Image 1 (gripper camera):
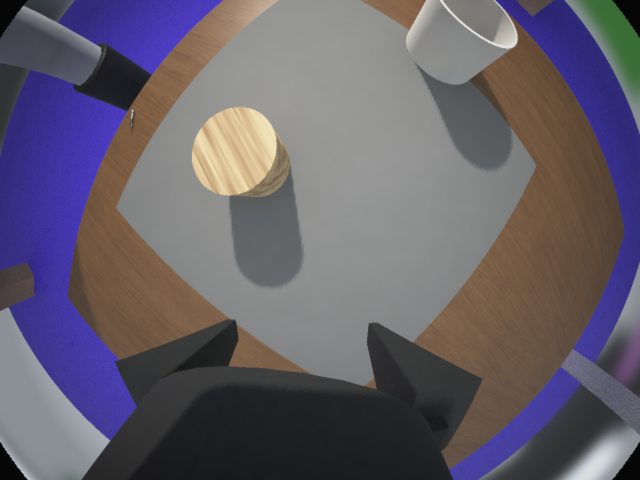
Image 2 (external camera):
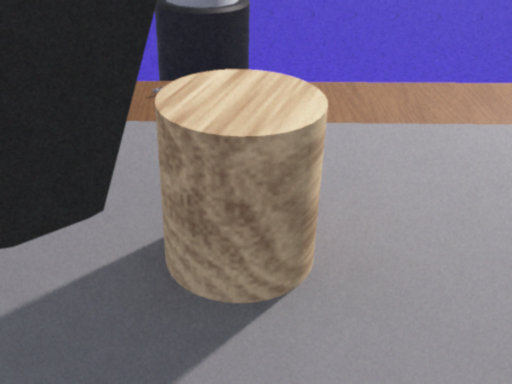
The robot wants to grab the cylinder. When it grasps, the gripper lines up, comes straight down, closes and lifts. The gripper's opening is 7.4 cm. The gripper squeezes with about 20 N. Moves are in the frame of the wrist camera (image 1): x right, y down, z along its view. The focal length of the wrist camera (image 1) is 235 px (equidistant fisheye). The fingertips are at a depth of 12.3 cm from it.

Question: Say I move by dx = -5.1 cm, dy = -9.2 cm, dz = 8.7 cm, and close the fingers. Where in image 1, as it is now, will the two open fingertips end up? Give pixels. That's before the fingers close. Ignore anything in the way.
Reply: (217, 198) and (293, 196)

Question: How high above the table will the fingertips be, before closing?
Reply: 0.8 cm

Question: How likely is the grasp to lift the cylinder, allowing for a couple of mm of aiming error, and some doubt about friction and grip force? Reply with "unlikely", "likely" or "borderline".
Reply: borderline

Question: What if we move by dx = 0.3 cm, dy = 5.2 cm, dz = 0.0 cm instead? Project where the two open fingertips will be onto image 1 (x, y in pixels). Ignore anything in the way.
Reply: (250, 400) and (366, 403)

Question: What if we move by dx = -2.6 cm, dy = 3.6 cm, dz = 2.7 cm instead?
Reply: (220, 357) and (320, 365)

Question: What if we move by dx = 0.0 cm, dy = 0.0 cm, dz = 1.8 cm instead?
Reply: (246, 319) and (362, 321)

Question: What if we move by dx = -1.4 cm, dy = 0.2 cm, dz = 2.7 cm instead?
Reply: (231, 316) and (338, 320)
